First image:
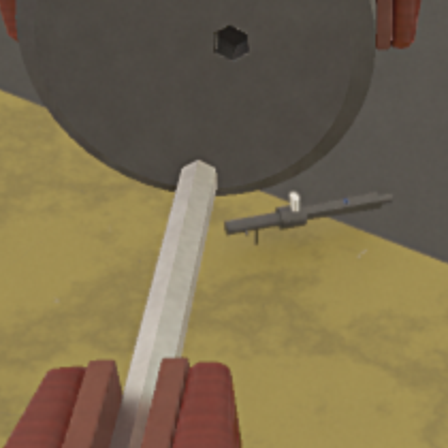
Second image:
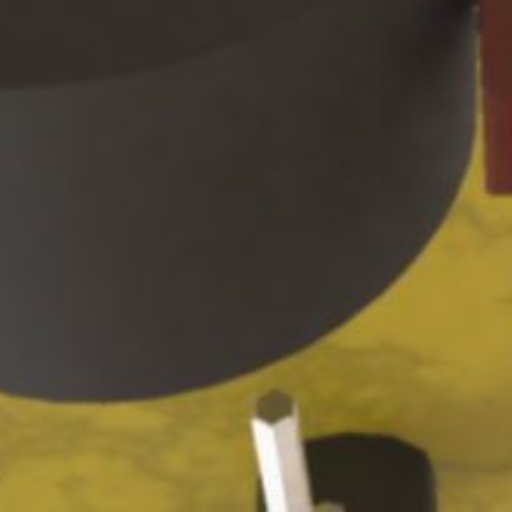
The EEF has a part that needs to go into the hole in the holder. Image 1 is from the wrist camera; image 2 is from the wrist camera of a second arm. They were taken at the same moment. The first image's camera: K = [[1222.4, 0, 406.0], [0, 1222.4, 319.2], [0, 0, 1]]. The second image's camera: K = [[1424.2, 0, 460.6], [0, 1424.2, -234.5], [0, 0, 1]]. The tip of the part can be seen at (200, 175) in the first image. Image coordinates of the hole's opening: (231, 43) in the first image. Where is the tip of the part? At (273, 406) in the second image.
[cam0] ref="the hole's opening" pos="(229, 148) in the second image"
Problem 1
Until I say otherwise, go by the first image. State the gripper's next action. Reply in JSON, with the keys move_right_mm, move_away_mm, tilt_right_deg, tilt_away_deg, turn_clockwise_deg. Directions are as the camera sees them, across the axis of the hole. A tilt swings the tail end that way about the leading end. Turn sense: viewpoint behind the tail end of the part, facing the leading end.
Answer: {"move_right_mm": 0.0, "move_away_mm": 0.0, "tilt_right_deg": 0, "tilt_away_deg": 0, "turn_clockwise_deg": 0}
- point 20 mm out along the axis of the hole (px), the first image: (209, 136)
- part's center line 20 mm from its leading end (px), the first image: (167, 315)
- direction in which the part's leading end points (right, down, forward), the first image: [-0.02, -0.60, 0.80]
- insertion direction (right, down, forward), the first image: [-0.02, -0.60, 0.80]
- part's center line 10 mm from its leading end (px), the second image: (286, 483)
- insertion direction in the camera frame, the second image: [-0.02, -0.82, -0.57]
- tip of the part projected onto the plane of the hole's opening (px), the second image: (229, 148)
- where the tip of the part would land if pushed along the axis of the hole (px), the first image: (231, 43)
